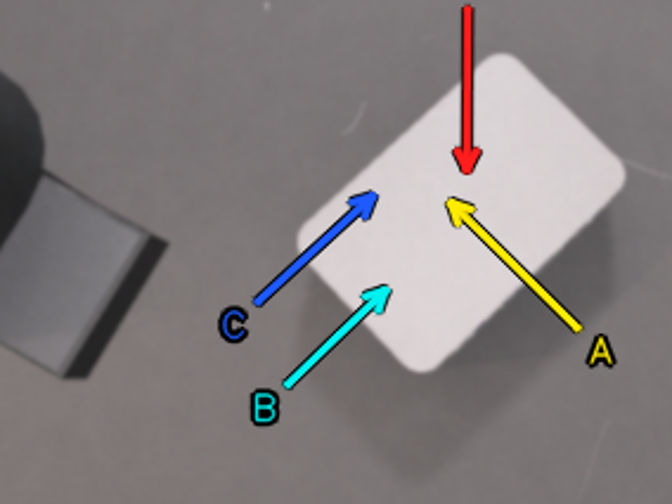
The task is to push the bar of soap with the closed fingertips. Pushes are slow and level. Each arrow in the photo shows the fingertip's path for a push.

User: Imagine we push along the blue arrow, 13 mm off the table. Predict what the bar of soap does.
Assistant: It slides, and turns clockwise by about 15° (seen from above).
